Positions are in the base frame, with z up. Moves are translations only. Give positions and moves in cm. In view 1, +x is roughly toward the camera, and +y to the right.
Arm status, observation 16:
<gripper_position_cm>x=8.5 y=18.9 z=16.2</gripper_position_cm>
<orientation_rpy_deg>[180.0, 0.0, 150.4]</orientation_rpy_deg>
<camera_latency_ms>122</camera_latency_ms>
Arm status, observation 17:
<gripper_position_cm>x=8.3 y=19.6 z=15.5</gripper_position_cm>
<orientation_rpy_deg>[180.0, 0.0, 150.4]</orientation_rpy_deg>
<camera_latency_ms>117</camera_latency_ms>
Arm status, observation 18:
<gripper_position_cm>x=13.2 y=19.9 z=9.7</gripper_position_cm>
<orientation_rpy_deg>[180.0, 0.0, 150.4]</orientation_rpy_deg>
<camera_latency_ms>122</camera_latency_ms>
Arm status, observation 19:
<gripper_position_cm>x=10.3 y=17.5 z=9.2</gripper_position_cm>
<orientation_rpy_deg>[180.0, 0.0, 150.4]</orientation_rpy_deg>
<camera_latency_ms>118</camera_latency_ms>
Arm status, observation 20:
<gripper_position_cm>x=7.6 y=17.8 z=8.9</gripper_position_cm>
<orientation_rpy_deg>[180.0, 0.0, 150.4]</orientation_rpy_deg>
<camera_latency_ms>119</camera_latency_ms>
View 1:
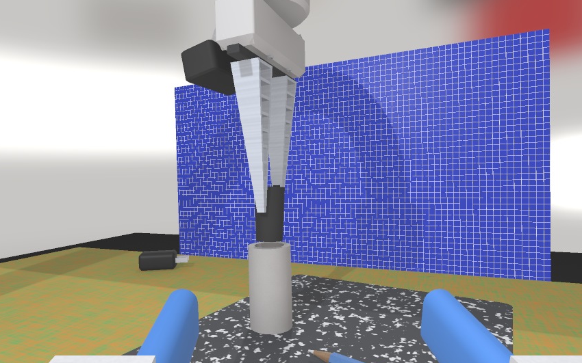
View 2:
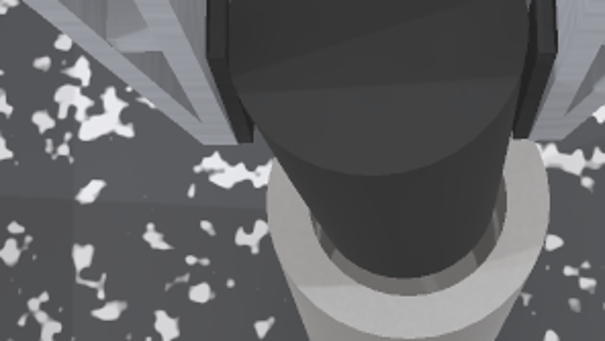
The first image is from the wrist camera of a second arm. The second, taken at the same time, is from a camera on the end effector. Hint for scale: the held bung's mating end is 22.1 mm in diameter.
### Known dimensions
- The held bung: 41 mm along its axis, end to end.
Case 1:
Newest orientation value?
[180.0, 0.0, 150.4]

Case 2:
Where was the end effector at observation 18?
x=13.2 y=19.9 z=9.7
